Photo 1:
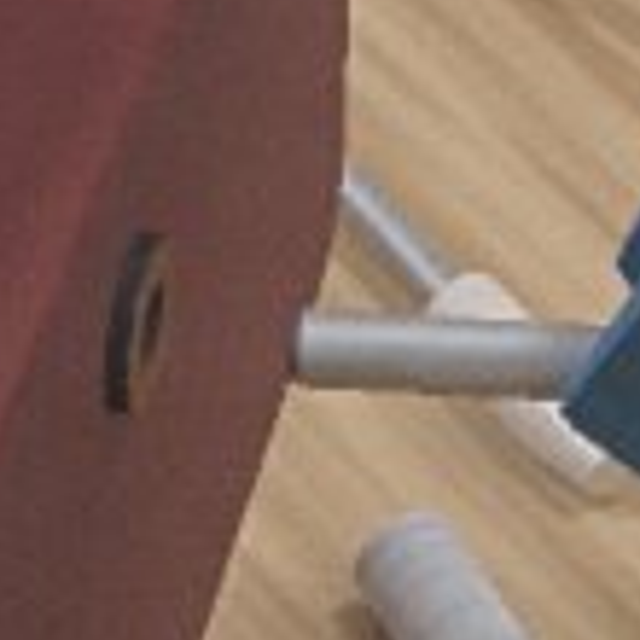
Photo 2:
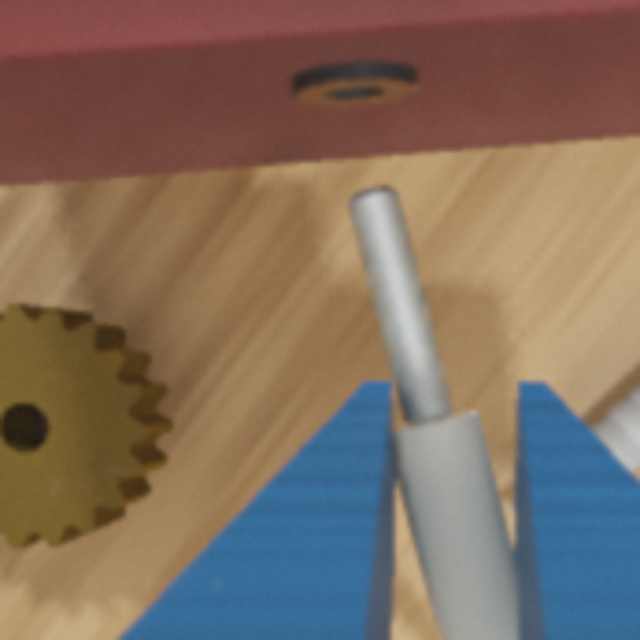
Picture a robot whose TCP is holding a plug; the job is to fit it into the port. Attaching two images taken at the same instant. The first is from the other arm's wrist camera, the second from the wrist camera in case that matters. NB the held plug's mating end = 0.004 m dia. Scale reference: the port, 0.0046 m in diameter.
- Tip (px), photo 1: (289, 347)
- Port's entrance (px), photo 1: (151, 325)
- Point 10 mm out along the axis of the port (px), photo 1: (343, 357)
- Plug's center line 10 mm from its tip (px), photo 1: (485, 358)
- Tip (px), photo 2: (370, 190)
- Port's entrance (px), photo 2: (355, 93)
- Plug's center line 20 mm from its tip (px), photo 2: (437, 448)
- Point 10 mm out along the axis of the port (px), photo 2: (366, 229)
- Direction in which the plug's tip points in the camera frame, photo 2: [-0.25, -0.96, -0.12]
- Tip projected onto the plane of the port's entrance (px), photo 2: (362, 93)
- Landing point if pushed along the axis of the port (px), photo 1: (153, 325)
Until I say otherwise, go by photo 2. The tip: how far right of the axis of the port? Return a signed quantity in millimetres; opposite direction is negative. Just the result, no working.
1
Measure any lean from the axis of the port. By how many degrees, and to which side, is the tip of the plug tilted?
10° to the left
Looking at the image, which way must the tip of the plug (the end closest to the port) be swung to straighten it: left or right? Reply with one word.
right
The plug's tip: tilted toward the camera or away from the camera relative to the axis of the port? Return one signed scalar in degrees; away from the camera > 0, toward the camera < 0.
0
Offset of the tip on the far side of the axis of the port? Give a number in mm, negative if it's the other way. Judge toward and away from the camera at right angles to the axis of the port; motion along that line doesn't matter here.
0
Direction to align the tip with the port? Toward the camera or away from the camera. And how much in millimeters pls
0 mm
